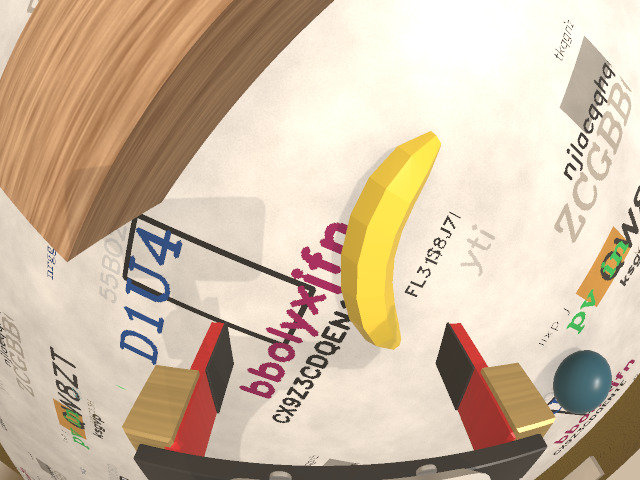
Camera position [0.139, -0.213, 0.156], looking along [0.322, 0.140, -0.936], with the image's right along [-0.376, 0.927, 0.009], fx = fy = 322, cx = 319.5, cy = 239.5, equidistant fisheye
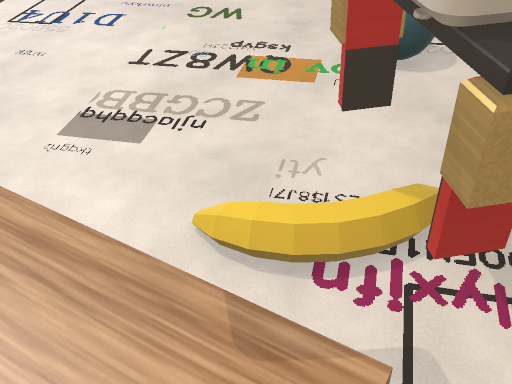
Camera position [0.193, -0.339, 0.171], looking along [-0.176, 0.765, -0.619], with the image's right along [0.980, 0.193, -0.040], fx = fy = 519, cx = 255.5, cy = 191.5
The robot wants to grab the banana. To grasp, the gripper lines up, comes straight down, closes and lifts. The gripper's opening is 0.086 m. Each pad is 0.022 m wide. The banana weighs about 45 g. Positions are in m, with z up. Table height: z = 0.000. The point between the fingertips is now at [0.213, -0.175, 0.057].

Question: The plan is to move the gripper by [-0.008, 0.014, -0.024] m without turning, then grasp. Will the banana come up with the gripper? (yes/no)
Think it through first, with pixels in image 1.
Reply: Open fingertips: [276, 309] and [456, 308]
Their height above the table: 0.034 m
Way in: clear.
Between the pads: nothing. They close 0.010 m short of it.
Answer: no

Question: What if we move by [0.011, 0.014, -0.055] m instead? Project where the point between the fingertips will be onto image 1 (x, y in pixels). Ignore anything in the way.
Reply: [348, 305]

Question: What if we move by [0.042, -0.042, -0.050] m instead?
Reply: [236, 322]

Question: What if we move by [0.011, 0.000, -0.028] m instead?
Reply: [325, 326]
